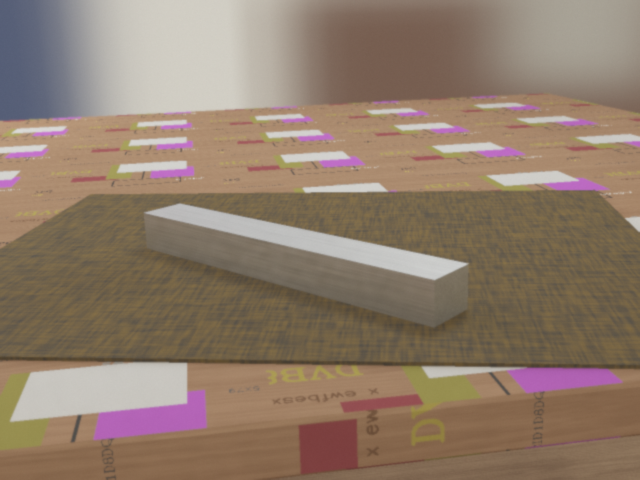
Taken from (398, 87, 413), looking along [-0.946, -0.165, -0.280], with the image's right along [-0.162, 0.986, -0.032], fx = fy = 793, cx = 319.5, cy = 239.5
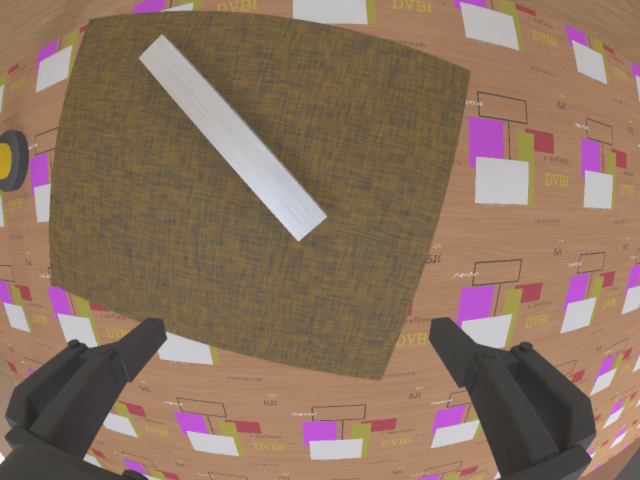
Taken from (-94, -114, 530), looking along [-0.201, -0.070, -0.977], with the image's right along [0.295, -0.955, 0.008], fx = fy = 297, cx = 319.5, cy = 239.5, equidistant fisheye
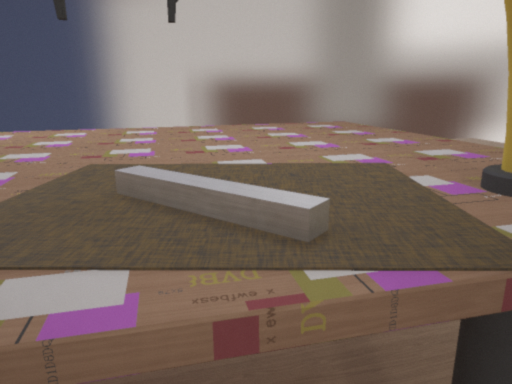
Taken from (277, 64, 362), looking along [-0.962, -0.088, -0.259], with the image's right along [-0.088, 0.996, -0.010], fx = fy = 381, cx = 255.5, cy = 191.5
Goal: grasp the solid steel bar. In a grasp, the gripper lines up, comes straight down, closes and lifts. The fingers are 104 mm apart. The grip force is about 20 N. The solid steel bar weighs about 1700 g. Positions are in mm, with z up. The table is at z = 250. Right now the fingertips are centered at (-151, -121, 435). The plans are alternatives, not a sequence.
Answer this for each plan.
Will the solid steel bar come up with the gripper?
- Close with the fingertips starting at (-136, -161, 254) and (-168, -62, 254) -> No.
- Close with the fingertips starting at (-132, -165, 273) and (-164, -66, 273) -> No.
